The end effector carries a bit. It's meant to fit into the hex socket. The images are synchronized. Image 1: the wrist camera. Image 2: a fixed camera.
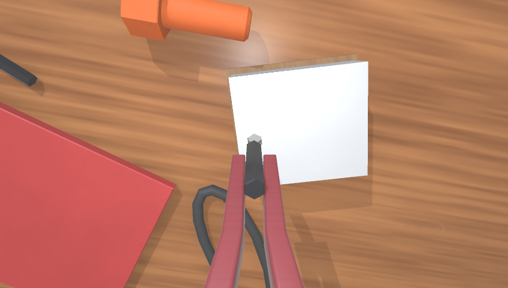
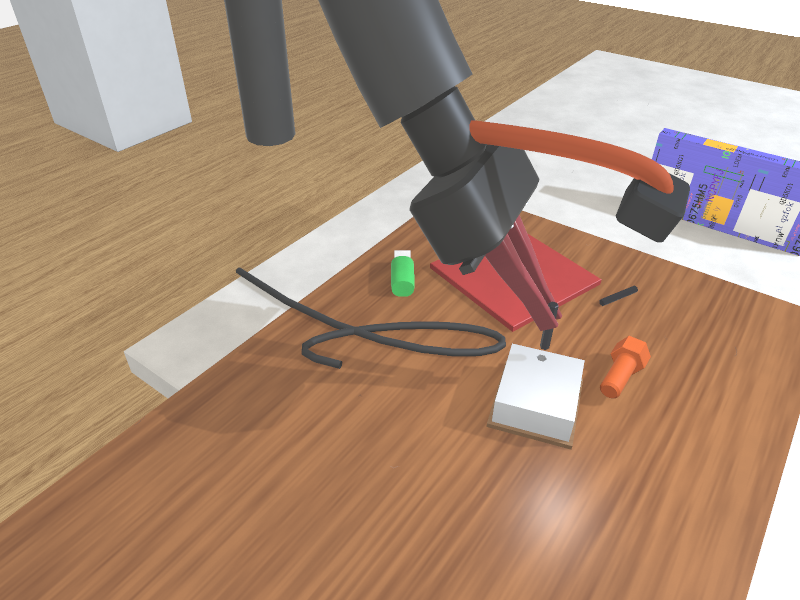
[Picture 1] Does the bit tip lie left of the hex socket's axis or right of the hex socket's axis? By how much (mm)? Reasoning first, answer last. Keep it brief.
Tip at [253, 147], hex socket at [254, 141]
Gap along the axis ≈ 11.4 mm
Pushed straight in, it lands at [253, 140]
Its miss has a component of 1.0 px left
Scale that way ≈ 1.97 px/mm
Offset = 1.0 / 1.97 = 0.5 mm
Answer: Left, 0.5 mm
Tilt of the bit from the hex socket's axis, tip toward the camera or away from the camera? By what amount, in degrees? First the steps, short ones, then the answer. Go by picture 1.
If it were straight, the bit would be seen about 18° from end-on
It's seen about 18° from end-on
Its tail end leans 18 - 18 = 0°
Answer: 0°
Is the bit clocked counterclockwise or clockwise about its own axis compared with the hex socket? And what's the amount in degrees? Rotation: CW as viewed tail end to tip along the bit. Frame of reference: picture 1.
Clockwise, 7°
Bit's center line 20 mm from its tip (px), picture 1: [254, 162]
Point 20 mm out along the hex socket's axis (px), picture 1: [255, 154]
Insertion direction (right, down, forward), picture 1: [-0.01, -0.30, 0.95]
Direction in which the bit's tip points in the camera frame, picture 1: [-0.01, -0.30, 0.95]
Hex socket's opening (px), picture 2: [541, 358]
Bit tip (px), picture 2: [544, 347]
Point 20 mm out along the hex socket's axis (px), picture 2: [545, 339]
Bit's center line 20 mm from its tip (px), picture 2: [548, 328]
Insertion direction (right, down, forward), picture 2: [0.00, 0.77, 0.64]
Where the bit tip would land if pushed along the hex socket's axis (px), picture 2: [542, 357]
